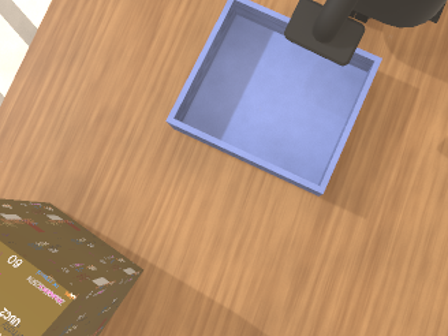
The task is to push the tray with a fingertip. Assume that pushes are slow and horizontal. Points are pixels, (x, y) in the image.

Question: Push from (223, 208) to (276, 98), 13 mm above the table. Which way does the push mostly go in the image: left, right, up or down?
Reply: up

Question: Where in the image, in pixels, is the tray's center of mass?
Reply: (275, 96)

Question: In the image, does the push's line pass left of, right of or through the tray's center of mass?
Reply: Through it

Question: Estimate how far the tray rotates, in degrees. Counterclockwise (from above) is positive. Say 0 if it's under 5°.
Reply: 0
